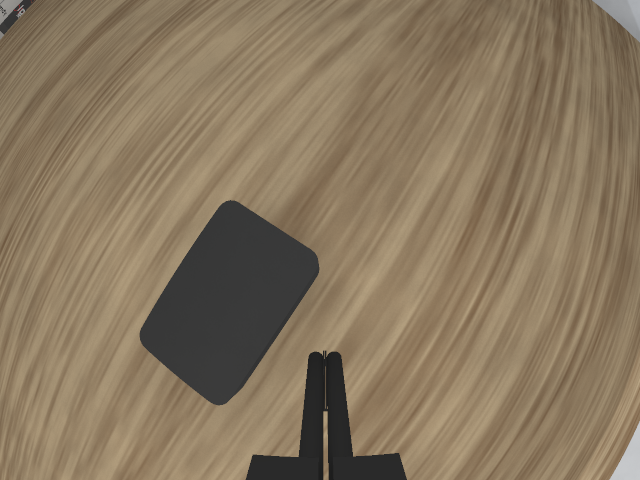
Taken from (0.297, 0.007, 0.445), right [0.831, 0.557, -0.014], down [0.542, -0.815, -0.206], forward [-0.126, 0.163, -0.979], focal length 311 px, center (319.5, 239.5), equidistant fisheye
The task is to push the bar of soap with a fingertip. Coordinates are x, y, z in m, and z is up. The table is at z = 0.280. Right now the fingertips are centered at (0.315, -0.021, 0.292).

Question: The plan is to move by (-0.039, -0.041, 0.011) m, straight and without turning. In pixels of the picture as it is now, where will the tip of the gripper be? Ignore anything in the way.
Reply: (208, 394)

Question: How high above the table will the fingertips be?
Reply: 0.024 m

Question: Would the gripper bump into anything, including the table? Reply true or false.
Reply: true
